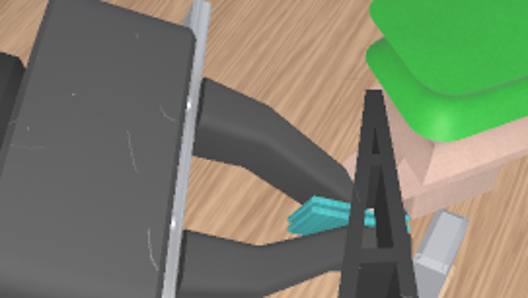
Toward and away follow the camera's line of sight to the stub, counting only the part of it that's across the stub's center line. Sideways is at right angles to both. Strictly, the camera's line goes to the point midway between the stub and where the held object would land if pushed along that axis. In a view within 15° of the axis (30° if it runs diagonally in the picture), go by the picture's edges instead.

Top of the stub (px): (442, 237)
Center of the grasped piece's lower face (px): (439, 182)
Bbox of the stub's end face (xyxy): [414, 205, 469, 270]
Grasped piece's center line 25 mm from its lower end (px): (455, 113)
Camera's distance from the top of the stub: 19.2 cm
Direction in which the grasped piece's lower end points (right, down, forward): [0.02, 0.77, 0.64]
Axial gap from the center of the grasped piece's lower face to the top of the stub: 29 mm
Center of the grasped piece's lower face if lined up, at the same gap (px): (458, 188)
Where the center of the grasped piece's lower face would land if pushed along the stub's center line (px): (426, 231)

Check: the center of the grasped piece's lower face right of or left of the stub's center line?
Left

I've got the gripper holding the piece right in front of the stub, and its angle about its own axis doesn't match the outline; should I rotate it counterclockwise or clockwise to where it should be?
Rotate it 41° counterclockwise.

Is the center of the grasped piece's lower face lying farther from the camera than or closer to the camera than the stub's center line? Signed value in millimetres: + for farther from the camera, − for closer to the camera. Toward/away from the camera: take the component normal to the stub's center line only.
0

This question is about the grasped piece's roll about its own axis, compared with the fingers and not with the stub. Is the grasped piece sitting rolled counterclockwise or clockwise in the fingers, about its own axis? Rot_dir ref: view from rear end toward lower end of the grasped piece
Counterclockwise

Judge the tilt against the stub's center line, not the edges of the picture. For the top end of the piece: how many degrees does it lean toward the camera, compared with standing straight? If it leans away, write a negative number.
-9°

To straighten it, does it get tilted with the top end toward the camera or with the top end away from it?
Top toward

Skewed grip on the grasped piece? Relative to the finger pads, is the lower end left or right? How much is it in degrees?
1 degree right
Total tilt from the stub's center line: 9 degrees
